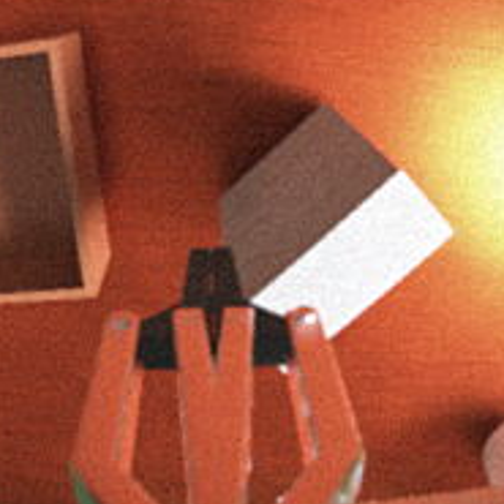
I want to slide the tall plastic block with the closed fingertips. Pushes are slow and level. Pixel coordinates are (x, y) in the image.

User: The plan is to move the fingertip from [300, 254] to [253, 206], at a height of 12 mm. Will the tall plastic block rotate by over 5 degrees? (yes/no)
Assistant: yes
